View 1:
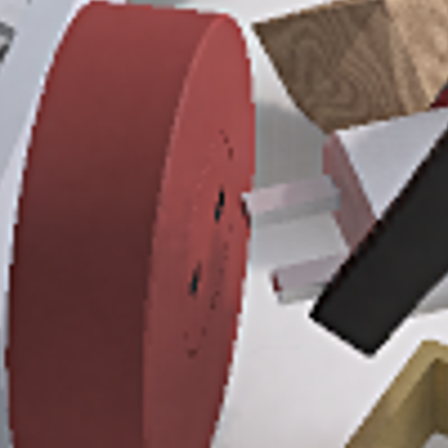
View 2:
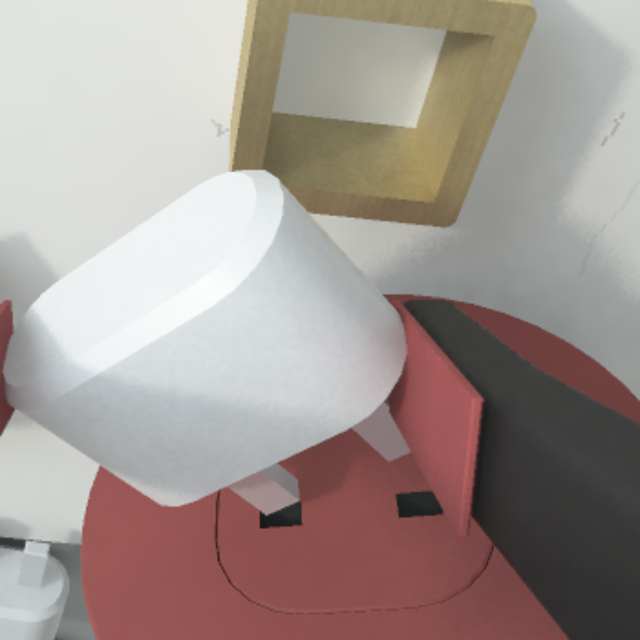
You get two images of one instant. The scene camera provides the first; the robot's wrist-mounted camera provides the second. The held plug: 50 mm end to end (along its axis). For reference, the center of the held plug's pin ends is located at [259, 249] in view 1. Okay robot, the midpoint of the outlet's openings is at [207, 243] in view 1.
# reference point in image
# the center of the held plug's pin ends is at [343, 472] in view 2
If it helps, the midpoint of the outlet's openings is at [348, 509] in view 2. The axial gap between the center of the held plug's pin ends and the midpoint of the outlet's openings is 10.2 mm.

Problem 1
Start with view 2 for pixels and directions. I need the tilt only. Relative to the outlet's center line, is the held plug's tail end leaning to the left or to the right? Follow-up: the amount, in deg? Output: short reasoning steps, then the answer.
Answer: Tip at [343, 472]
30 mm back along its center line: [220, 368]
If it were straight, that would be at [322, 335]
The difference has a component of 106.2 px to the left
At about 7.71 px/mm, that's 106.2 / 7.71 = 13.8 mm
Its tail end leans asin(13.8 / 30) = 27° that way, so its tip points to the right
Answer: left, 27°
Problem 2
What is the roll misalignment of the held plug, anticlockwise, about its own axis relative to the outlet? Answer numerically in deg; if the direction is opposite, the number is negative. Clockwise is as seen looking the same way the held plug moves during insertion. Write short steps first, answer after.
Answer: Across its tip, its midline runs from [267, 505] to [426, 435]
Matched to the outlet, that would run from [267, 502] to [427, 438]
So it's rolled about 3° anticlockwise
Answer: 3
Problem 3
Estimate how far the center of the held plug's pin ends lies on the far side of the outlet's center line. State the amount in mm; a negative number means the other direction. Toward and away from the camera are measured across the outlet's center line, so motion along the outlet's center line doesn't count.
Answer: 0.0
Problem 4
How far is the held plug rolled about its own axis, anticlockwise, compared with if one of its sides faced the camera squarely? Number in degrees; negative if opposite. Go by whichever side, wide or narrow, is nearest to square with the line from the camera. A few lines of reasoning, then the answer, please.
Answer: Across its tip, its midline runs from [267, 505] to [426, 435]
Square to the camera, that would run from [282, 543] to [403, 401]
So it's rolled about 33° clockwise
Answer: -33
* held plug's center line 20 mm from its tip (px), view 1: [358, 226]
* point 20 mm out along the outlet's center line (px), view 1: [309, 255]
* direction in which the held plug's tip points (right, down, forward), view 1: [-0.96, 0.22, -0.20]
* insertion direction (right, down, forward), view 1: [-0.98, -0.11, 0.14]
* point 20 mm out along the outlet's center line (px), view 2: [337, 432]
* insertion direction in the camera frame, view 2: [0.21, 0.69, 0.70]
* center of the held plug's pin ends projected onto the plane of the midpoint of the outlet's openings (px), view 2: [348, 509]
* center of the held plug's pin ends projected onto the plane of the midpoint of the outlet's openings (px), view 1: [207, 243]
